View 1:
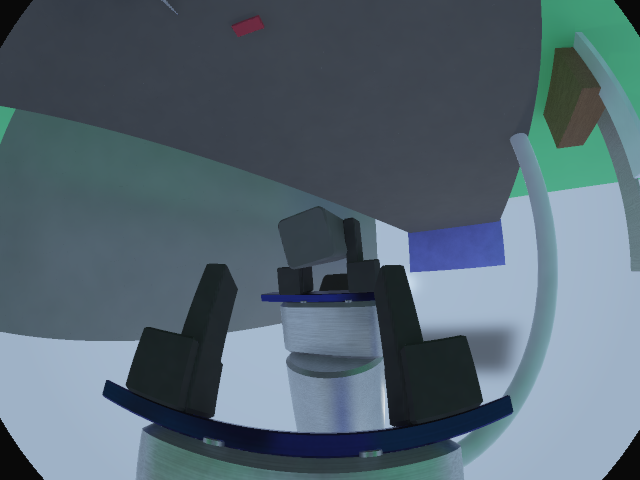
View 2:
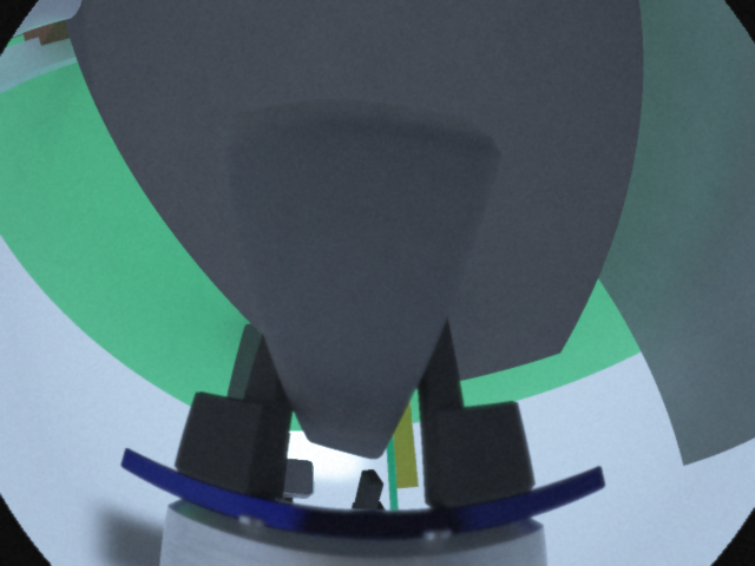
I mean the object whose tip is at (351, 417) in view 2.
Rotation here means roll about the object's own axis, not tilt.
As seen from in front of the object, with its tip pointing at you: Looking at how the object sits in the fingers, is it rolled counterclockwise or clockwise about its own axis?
counterclockwise
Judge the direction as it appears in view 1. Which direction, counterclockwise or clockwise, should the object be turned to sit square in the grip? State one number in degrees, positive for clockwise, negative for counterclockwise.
+11
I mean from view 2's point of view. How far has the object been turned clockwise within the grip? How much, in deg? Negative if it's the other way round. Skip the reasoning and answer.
+11
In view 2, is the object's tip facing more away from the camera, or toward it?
away
